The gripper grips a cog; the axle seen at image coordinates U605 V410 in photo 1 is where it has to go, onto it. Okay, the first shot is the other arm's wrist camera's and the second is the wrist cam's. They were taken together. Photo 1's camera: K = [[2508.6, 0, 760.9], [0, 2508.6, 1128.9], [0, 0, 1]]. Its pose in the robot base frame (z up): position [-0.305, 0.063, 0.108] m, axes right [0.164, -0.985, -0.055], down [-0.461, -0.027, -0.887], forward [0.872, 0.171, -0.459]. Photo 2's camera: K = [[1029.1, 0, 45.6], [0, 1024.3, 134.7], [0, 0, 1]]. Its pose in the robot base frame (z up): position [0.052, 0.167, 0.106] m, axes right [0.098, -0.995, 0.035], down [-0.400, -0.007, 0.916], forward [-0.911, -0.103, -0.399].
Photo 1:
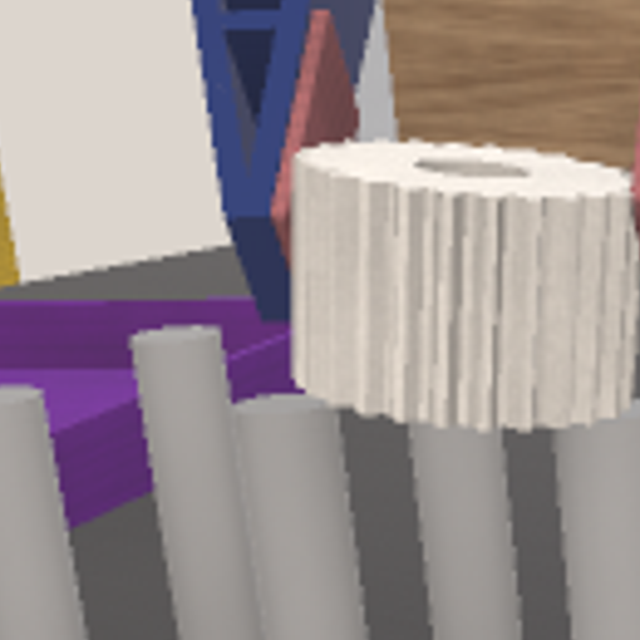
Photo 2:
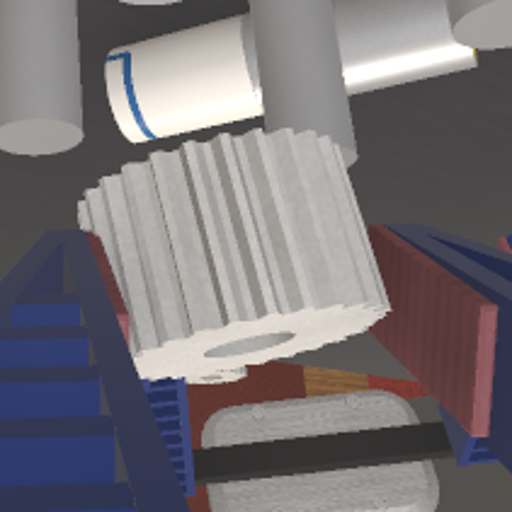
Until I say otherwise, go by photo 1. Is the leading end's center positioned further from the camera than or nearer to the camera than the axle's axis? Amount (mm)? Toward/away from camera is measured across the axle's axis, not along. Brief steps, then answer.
Photo 1: leading end at [464, 389], axle at [605, 410]
Photo 2: leading end at [206, 184], axle at [313, 162]
Let g be the gap along the axis, d the offset away from photo 1's camera, and s the offset to the right in photo 1
s ≈ -13.4 mm
In photo 1 it looks 2.9 mm out along the axis: 0.98 g + 0.19 d + 0.01 s = 2.9
In photo 2 it looks 1.0 mm out along the axis: 0.94 g - 0.35 d + 0.04 s = 1.0
Solving: g = 2.6 mm, d = 2.6 mm
So: 2.6 mm further

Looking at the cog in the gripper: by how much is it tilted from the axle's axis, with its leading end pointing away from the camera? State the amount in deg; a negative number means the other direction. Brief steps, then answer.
If it were straight, the cog would be seen about 80° from end-on
It's seen about 78° from end-on
Its rear end leans 80 - 78 = 2° nearer to the camera, so its leading end points further from the camera
So: 2

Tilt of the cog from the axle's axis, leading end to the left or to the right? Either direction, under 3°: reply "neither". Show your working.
Leading end at [464, 389]
20 mm back along its center line: [472, 170]
If it were straight, that would be at [441, 169]
The difference has a component of 31.1 px to the right
At about 10.78 px/mm, that's 31.1 / 10.78 = 2.9 mm
Its rear end leans asin(2.9 / 20) = 8° that way, so its leading end points to the left
So: Left

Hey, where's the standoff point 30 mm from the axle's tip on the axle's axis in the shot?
[578, 75]

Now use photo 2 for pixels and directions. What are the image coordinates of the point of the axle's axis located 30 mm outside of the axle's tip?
[350, 407]

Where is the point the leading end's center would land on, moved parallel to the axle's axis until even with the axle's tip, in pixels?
[204, 165]

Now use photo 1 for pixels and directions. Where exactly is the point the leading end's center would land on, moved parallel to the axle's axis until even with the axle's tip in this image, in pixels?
[467, 416]
